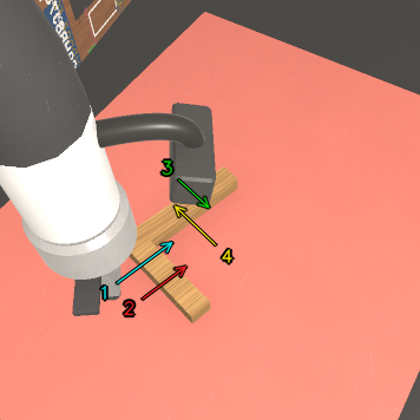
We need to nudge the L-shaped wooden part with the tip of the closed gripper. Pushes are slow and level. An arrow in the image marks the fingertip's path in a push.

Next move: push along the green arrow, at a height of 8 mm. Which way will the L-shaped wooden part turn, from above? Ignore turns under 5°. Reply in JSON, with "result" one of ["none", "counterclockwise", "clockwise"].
{"result": "clockwise"}
